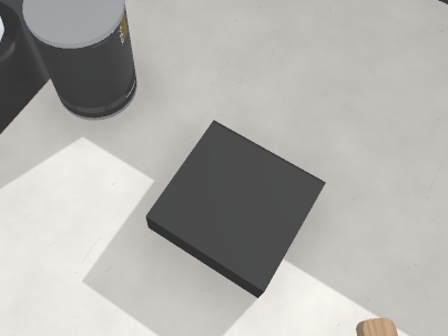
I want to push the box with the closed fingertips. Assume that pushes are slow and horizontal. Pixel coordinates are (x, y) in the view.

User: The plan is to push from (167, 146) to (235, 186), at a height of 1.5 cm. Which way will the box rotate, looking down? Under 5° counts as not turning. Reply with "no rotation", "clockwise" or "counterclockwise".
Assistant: clockwise
